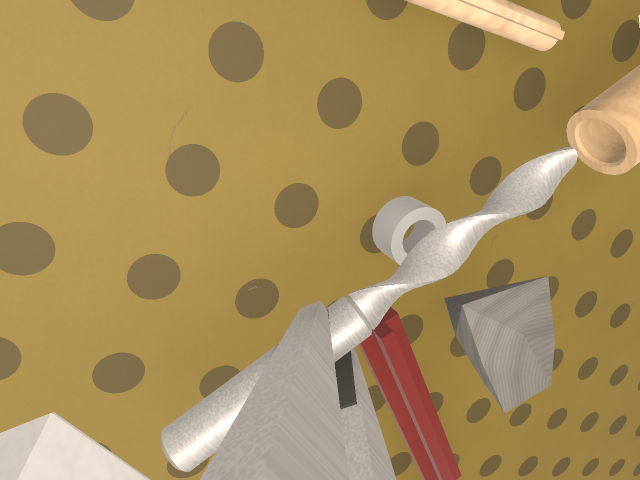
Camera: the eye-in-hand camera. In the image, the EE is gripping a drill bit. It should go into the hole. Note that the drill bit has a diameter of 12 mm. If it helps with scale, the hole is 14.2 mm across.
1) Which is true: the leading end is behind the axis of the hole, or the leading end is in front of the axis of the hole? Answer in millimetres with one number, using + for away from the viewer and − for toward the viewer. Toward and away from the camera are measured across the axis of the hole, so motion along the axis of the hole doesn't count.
-2
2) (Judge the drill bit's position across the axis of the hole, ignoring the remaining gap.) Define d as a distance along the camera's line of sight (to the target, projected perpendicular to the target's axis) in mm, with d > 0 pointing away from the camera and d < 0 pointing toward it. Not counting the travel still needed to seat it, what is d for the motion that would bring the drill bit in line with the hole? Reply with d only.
2
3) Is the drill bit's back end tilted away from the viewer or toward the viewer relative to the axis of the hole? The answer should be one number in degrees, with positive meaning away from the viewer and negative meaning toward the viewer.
1
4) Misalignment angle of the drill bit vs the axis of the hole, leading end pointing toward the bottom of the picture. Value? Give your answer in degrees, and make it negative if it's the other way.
1
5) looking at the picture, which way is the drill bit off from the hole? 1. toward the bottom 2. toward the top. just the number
2
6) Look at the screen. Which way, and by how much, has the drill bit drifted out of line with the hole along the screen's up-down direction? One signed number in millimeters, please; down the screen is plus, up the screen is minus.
-2 mm
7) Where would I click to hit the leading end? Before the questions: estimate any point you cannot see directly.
x=565, y=159
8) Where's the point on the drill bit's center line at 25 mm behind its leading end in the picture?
x=494, y=212
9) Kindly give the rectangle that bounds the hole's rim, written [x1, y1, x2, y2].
[576, 120, 623, 164]
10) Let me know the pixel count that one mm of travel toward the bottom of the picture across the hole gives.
3.7
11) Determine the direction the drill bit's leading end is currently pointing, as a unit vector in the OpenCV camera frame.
[0.81, -0.58, 0.11]
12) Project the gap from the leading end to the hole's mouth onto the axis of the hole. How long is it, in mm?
12 mm
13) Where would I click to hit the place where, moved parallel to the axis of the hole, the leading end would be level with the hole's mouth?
x=598, y=134
